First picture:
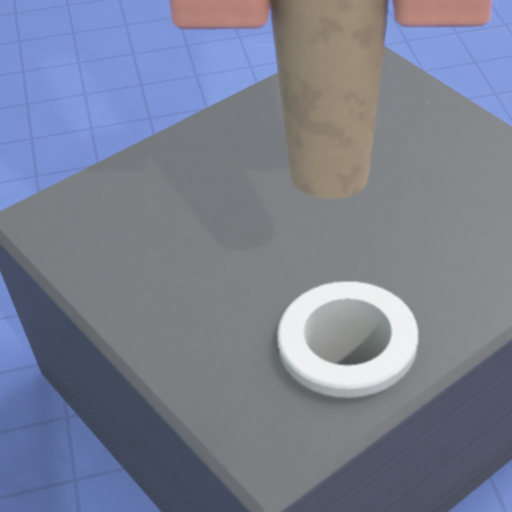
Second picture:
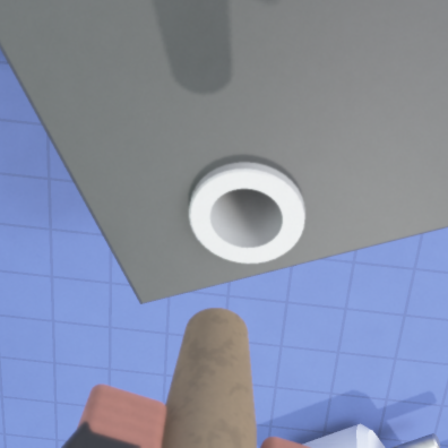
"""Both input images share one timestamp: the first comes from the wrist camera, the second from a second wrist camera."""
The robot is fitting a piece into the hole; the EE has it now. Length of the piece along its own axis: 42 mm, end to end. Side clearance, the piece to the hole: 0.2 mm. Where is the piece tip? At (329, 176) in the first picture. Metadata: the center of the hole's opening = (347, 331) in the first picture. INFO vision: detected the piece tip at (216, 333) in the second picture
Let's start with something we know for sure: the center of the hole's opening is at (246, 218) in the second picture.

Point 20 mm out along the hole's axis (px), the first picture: (347, 236)
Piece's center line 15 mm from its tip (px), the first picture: (329, 68)
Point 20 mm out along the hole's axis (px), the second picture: (236, 290)
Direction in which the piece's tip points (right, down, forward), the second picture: [0.00, -0.40, 0.92]
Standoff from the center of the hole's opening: 31.0 mm
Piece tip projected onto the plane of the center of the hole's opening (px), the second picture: (234, 216)
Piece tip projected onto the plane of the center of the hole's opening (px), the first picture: (333, 332)
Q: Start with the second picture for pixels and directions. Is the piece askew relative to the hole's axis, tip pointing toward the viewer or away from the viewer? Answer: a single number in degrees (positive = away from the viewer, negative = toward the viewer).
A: 6
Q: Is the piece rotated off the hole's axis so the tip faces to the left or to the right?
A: Left
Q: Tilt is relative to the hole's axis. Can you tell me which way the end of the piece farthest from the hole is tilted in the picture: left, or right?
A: Right
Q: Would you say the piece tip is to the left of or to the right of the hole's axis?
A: Left
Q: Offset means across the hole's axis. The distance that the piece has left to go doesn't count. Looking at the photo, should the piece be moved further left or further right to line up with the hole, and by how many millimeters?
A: Further right, 2.3 mm
